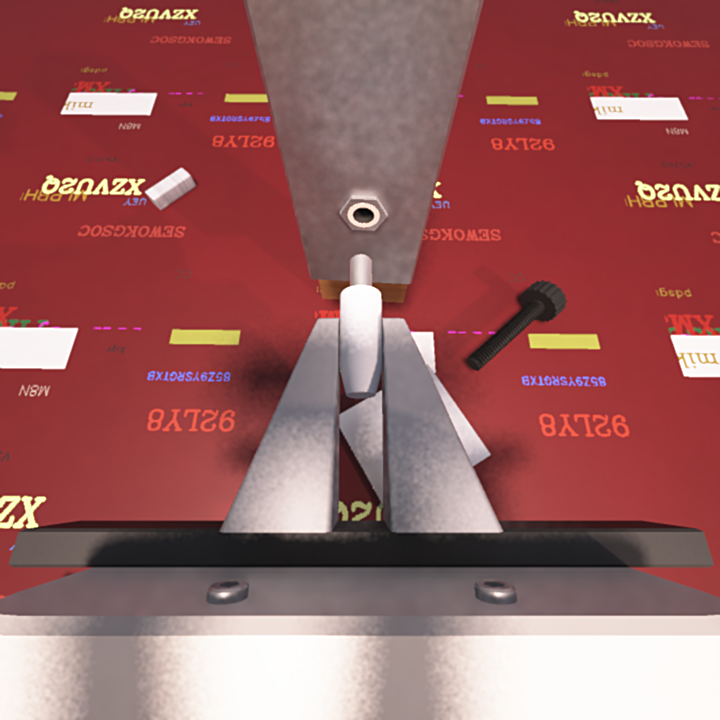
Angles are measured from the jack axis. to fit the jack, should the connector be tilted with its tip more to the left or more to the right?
right

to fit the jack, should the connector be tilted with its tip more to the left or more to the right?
right
